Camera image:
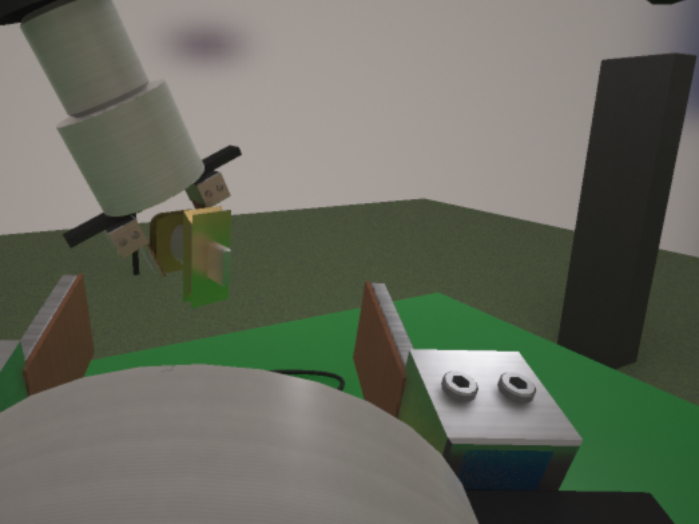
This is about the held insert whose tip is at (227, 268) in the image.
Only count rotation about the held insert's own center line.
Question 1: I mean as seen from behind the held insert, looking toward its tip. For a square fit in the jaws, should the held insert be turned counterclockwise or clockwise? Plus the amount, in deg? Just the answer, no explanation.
clockwise, 25°
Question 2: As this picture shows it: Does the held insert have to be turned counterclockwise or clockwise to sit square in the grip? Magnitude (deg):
counterclockwise, 25°
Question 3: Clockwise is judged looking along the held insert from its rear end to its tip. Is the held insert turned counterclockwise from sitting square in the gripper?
yes
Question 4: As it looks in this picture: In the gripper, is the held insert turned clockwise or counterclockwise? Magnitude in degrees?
clockwise, 25°
